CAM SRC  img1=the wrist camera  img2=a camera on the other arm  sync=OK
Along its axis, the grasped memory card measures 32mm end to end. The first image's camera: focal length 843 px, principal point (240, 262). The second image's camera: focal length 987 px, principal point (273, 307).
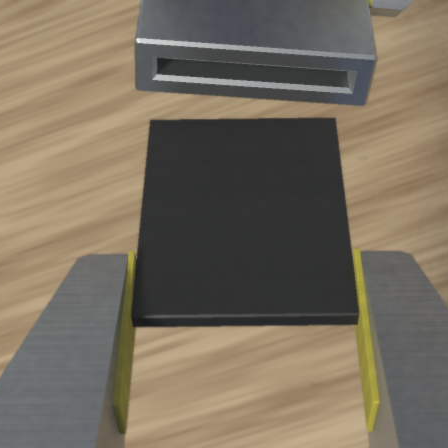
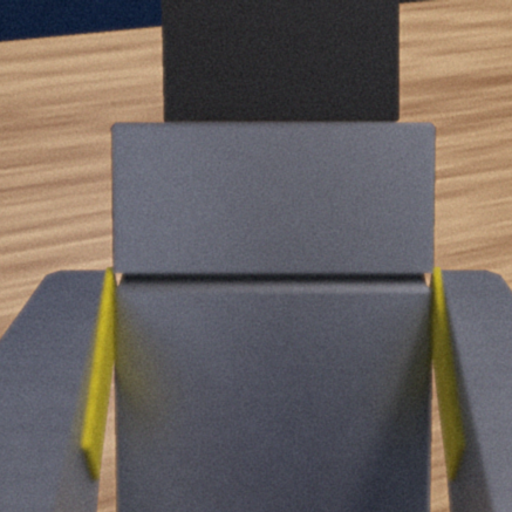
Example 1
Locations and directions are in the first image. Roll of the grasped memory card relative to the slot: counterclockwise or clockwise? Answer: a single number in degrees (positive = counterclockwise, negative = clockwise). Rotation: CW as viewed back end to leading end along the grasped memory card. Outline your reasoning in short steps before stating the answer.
Across its leading end, its midline runs from (150, 124) to (334, 122)
Matched to the slot, that would run from (150, 118) to (333, 129)
So it's rolled about 5° counterclockwise
Final answer: 5
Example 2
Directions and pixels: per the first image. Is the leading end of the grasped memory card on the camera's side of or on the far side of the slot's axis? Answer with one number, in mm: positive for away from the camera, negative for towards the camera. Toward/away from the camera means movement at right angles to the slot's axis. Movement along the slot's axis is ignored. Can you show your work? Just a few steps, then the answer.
The first image: leading end at (242, 123), slot at (254, 75)
The second image: leading end at (281, 122), slot at (273, 126)
Let g be the gap along the axis, d the offset away from the first image's camera, and s the offset to the right in the first image
s ≈ -1.5 mm
In the first image it looks 6.1 mm out along the axis: 0.6 g + 0.8 d + 0.01 s = 6.1
In the second image it looks 0.4 mm out along the axis: 1.0 g - 0.1 d + 0.01 s = 0.4
Solving: g = 1.1 mm, d = 6.8 mm
Final answer: 6.8
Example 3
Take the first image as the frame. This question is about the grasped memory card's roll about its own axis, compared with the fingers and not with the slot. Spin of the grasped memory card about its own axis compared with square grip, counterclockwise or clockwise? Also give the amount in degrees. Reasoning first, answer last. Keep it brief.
Across its leading end, its midline runs from (150, 124) to (334, 122)
Square in the fingers, that would run from (150, 124) to (334, 122)
So it's rolled about 0°
Final answer: 0°
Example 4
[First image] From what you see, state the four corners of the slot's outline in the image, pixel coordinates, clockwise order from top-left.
(156, 60), (353, 74), (349, 90), (156, 76)
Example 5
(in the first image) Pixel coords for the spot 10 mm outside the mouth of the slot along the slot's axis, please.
(254, 128)
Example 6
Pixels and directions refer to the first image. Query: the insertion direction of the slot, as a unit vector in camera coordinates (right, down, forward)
[0.01, -0.76, 0.65]
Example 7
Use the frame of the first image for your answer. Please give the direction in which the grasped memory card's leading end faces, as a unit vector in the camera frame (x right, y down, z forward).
[-0.01, -0.76, 0.65]
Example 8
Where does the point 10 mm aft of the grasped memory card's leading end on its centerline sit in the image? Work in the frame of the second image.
(280, 22)
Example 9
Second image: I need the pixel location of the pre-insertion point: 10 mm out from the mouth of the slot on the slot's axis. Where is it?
(273, 19)
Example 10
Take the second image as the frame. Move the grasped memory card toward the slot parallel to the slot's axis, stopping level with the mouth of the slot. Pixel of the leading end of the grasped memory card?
(281, 133)
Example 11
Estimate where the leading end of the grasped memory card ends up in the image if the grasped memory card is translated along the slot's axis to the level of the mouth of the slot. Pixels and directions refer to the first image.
(242, 118)
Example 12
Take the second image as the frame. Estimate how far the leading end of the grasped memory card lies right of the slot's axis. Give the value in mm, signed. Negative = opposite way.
0.8
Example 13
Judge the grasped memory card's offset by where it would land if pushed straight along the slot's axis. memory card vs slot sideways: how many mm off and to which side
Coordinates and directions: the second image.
0.8 mm, right
